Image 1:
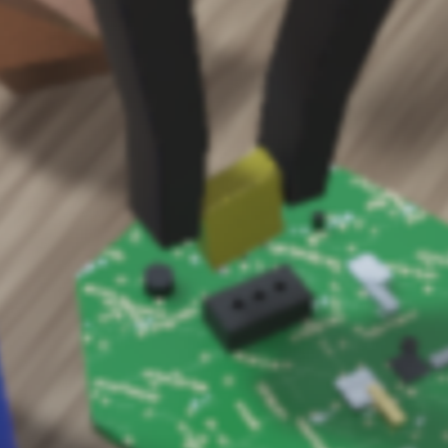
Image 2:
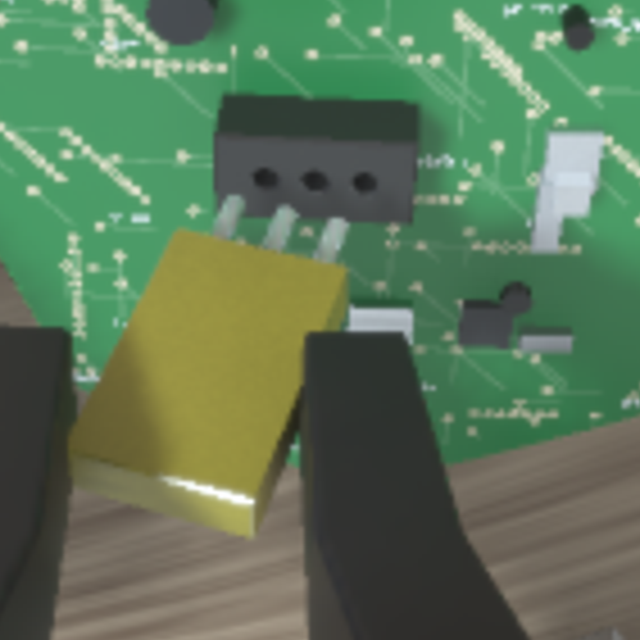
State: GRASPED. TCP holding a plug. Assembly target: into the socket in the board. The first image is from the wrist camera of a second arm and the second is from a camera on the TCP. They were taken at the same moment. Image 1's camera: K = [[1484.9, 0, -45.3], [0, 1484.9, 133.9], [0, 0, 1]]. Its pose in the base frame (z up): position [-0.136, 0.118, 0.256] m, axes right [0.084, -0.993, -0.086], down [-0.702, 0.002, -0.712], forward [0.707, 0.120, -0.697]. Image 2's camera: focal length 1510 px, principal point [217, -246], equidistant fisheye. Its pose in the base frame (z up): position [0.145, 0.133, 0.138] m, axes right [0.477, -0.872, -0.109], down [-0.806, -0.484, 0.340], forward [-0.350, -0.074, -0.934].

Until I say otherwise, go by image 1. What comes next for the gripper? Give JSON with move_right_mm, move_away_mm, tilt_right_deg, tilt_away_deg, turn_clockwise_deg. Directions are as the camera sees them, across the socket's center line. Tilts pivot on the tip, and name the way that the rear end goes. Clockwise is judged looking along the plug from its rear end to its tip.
{"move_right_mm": 3.8, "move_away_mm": -1.5, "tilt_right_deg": 5, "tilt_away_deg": 16, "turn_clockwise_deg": 0}
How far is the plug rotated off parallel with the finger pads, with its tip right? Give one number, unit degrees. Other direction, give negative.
19
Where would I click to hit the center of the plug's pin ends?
[243, 256]
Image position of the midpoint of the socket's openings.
[259, 295]
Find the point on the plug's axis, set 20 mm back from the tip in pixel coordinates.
[236, 212]
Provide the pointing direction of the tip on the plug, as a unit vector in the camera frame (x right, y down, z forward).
[0.23, 0.49, 0.84]
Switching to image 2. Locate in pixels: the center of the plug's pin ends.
[287, 213]
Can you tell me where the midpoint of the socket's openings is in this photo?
[314, 182]
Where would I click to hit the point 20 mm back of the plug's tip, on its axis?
[215, 372]
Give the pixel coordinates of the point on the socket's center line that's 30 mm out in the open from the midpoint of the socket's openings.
[294, 385]
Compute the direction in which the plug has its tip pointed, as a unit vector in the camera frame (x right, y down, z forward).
[0.34, -0.48, 0.81]
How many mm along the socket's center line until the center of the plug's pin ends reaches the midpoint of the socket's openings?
10 mm
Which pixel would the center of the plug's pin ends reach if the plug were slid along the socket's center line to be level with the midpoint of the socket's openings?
[293, 154]
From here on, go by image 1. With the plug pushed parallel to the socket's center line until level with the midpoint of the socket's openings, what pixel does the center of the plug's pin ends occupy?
[241, 287]
